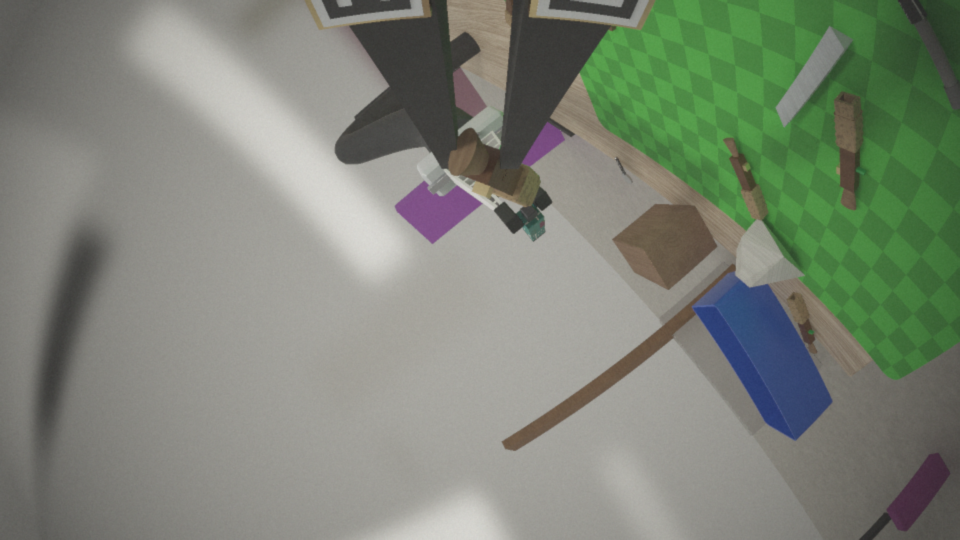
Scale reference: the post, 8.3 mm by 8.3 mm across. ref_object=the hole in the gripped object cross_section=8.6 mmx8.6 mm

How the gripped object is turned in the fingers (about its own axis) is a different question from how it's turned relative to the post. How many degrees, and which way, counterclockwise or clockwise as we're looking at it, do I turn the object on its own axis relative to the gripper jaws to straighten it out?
22.6 degrees counterclockwise
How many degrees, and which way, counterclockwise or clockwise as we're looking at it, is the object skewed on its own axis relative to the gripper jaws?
22.6 degrees clockwise
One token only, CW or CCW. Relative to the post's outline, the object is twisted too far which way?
CCW
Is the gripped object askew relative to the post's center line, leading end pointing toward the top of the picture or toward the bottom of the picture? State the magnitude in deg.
up, 5.9°
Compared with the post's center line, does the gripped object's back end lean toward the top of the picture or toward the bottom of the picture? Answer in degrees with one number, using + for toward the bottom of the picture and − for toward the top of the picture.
5.9
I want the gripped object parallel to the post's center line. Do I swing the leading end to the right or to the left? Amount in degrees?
left, 8.0°
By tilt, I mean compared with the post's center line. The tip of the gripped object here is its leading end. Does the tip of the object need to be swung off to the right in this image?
No.
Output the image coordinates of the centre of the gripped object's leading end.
(523, 188)
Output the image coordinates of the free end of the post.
(528, 209)
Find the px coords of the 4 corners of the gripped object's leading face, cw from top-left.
(516, 170), (541, 180), (531, 206), (505, 196)
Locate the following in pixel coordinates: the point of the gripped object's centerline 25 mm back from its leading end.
(511, 181)
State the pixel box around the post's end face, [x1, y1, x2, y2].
[521, 202, 535, 216]
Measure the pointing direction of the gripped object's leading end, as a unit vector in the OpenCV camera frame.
[0.31, -0.08, 0.95]
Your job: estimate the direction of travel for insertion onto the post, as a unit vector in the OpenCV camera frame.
[0.18, 0.02, 0.98]
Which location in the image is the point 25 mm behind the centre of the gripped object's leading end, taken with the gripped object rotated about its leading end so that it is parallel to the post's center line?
(519, 174)
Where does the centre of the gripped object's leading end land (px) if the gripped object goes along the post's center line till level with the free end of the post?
(530, 212)
